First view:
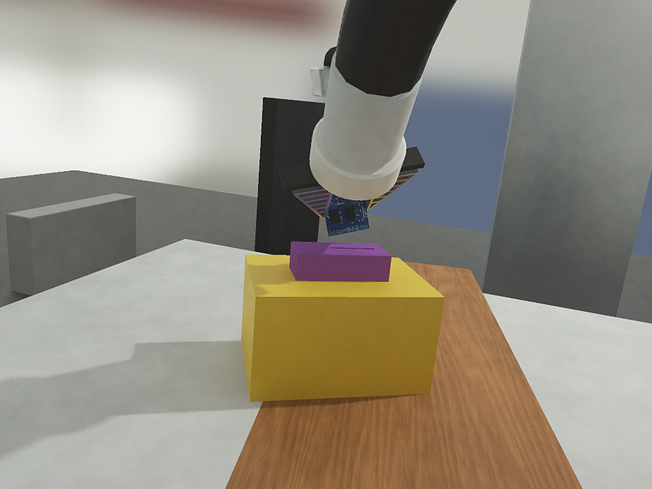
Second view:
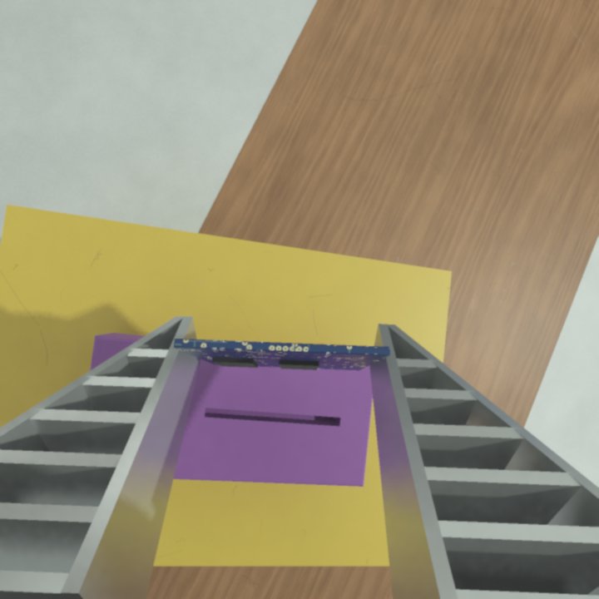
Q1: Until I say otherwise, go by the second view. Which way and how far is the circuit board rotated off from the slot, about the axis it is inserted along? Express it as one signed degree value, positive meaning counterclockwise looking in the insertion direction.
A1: +3°
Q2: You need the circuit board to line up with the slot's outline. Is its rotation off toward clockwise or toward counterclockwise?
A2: It's off toward counterclockwise.
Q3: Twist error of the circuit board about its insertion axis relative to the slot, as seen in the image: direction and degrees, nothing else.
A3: counterclockwise 3°
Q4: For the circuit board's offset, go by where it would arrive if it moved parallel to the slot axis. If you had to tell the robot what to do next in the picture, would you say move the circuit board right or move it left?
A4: I'd say move it left.
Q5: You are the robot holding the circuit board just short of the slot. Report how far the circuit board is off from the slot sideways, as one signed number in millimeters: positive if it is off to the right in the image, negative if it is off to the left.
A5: +1.8 mm
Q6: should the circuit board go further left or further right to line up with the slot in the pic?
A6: further left
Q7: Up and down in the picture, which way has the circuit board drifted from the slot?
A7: Up
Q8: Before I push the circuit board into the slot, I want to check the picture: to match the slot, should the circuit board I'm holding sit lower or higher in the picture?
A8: lower
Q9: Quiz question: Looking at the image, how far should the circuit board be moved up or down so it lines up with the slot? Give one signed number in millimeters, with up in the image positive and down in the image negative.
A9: -15.8 mm
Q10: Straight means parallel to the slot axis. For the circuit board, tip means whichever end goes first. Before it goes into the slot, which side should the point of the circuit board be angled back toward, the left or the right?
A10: It should be angled back toward the left.
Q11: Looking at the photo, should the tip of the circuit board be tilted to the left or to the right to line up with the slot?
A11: To the left.
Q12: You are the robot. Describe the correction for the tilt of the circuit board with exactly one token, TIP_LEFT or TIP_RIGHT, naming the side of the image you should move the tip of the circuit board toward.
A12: TIP_LEFT
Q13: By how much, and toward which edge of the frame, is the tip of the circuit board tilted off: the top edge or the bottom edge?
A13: 11° toward the bottom edge
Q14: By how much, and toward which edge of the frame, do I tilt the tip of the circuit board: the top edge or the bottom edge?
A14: 11° toward the top edge
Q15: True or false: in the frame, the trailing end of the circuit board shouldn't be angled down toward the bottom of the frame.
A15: False
